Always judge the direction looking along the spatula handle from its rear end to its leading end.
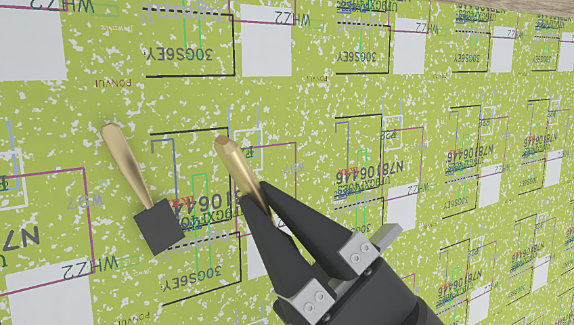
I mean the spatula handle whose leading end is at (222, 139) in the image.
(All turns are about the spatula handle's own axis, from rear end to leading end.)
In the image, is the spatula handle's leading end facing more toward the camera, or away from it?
Toward
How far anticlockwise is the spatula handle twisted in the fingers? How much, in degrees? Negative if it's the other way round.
-5
